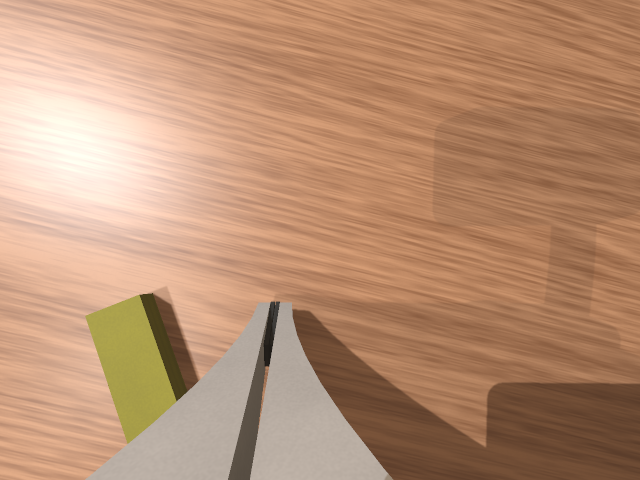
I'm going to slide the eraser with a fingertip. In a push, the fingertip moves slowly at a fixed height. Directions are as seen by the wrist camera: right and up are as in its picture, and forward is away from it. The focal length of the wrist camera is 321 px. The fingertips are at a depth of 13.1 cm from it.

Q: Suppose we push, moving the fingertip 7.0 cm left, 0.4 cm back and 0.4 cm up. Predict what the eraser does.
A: It slides, and turns counterclockwise by about 40° (seen from above).

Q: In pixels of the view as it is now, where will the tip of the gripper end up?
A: (96, 304)

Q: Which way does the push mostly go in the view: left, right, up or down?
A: left

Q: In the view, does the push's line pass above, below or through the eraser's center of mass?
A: Above it

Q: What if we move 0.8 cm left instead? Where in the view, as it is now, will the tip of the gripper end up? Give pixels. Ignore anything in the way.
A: (255, 311)

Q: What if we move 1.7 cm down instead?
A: (275, 352)
